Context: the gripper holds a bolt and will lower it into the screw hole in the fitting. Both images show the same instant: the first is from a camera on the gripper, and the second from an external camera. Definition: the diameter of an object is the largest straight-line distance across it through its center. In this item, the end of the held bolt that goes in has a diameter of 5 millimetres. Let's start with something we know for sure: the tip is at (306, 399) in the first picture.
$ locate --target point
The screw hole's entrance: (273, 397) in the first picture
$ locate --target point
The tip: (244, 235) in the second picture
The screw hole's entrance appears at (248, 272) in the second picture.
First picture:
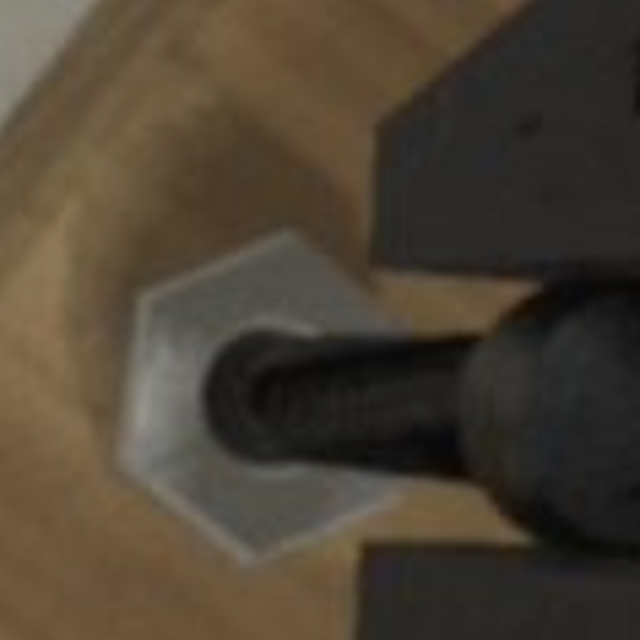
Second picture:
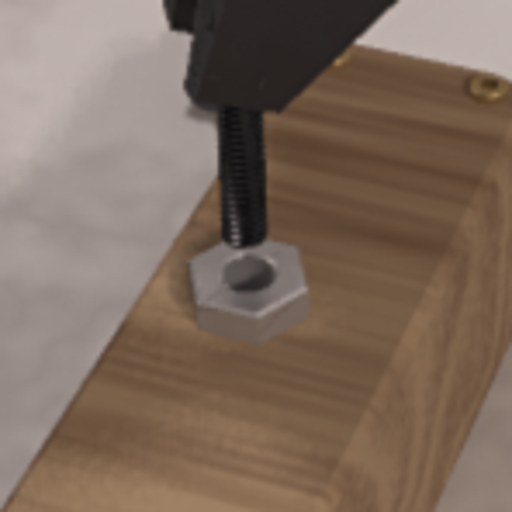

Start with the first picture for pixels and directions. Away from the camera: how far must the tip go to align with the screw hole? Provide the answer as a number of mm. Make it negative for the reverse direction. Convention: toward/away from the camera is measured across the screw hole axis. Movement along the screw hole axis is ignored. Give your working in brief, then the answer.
The first picture: tip at (306, 399), screw hole at (273, 397)
The second picture: tip at (244, 235), screw hole at (248, 272)
Let g be the gap along the axis, d the offset away from the first picture's camera, and s the offset downward in the first picture
s ≈ 0.0 mm
In the first picture it looks 1.2 mm out along the axis: 0.28 g + 0.96 d = 1.2
In the second picture it looks 3.8 mm out along the axis: 0.75 g + 0.13 d - 0.65 s = 3.8
Solving: g = 5.1 mm, d = -0.2 mm
So: 0.2
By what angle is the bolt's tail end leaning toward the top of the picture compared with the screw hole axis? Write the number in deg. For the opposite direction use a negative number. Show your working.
Tip at (306, 399)
20 mm back along its center line: (497, 410)
If it were straight, that would be at (495, 408)
The difference has a component of 1.9 px toward the bottom of the picture
At about 32.63 px/mm, that's 1.9 / 32.63 = 0.1 mm
Its tail end leans asin(0.1 / 20) = 0° that way
So: 0
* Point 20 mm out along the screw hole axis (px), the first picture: (444, 404)
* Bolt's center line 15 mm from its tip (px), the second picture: (240, 123)
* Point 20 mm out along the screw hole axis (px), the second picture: (242, 124)
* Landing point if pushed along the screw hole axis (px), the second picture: (246, 272)
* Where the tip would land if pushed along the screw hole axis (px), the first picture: (268, 397)
